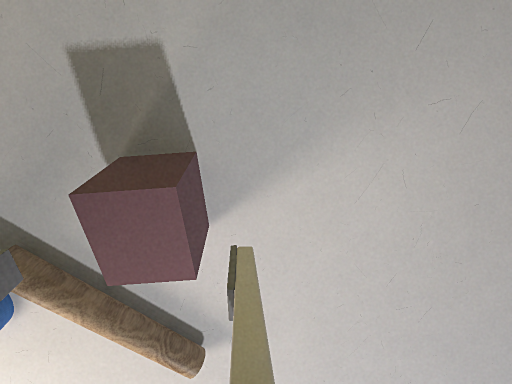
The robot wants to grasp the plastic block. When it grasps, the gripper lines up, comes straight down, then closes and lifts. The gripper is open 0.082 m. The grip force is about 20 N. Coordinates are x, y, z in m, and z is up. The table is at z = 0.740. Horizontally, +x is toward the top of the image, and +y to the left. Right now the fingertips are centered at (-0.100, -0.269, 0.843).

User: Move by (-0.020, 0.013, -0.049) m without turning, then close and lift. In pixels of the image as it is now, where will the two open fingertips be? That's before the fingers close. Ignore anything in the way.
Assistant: (73, 233) and (214, 231)

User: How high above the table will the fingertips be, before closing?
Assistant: 0.054 m

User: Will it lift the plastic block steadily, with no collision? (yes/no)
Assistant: yes
